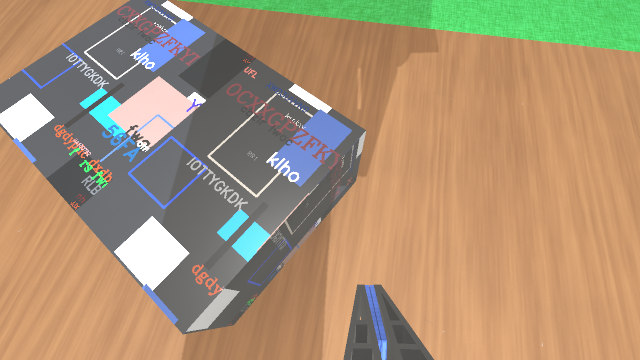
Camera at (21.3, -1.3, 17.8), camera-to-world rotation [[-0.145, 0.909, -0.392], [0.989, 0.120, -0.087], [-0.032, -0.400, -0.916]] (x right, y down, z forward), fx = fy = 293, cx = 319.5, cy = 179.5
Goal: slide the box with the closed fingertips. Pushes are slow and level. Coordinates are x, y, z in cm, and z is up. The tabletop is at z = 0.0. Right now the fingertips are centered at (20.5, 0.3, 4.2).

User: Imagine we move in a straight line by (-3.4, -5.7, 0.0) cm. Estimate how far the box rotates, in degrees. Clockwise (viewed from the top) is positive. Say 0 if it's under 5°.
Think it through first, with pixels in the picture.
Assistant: The push goes from (368, 294) to (258, 203).
In the picture, it goes mostly left.
The center of mass is at (188, 145). Projected to the push's height, it's at (178, 134).
The push's line passes through the center of mass.
Pushing left, through the center of mass, slides it with almost no turn.
Answer: 0

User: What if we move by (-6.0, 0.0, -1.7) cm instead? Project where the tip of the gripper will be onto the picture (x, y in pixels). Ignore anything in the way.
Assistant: (373, 183)
